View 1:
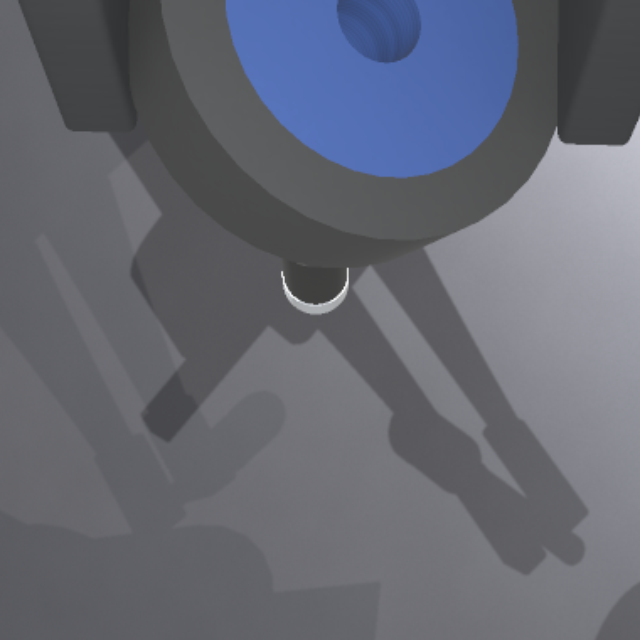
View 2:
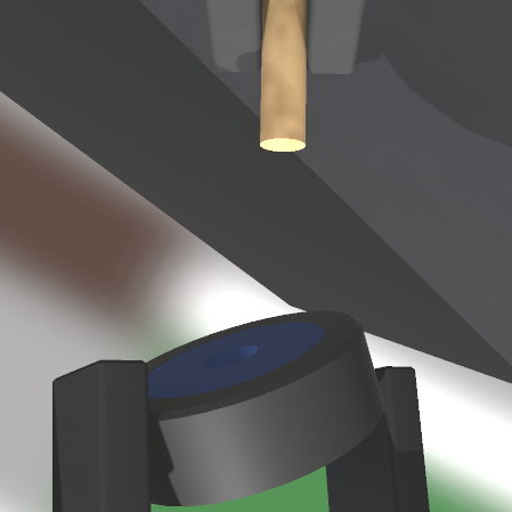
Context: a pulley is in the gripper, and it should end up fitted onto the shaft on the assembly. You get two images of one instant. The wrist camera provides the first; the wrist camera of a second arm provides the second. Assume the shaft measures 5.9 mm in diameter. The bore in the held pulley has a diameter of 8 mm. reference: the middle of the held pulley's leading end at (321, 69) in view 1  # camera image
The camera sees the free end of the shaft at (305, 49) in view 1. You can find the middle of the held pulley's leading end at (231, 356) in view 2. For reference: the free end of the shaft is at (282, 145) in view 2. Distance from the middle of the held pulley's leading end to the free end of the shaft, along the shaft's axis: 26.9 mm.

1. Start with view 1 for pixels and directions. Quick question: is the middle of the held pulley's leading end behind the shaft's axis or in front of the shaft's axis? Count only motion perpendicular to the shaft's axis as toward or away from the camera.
in front

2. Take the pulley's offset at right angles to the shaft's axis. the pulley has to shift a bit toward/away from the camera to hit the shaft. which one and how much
away, 16.9 mm

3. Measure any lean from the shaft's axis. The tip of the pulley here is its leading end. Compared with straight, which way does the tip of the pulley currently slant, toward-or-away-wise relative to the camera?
Away from the camera

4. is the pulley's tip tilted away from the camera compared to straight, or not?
yes

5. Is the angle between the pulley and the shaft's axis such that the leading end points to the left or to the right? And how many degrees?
24 degrees left

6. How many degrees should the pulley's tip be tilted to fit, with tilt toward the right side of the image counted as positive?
24°

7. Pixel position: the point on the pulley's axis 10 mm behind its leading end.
(366, 29)

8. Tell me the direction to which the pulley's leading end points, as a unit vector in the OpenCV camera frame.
[-0.41, 0.08, 0.91]

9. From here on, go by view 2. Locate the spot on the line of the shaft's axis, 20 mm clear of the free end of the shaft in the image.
(280, 299)

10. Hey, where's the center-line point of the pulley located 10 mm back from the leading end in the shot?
(251, 419)

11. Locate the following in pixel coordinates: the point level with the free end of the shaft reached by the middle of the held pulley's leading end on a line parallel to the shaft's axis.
(235, 174)

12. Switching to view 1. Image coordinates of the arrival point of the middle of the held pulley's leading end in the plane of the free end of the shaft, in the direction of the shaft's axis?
(323, 179)

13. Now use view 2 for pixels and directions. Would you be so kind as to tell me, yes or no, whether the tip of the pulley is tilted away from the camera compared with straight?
No

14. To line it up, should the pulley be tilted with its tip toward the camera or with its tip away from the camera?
Tilt it 17° with its tip away from the camera.
